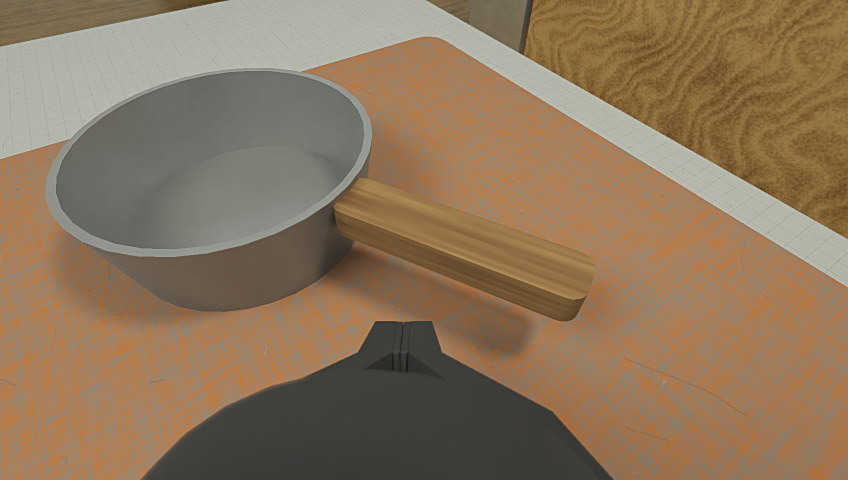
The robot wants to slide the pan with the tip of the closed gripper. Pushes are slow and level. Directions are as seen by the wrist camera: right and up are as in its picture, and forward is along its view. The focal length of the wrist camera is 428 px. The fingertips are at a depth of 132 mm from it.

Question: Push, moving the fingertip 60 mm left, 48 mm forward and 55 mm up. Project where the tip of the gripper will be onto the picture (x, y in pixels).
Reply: (265, 183)

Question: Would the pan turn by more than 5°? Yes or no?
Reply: No

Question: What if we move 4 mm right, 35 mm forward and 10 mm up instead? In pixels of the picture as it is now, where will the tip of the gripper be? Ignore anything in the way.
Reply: (418, 294)

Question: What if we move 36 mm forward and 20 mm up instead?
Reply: (408, 268)
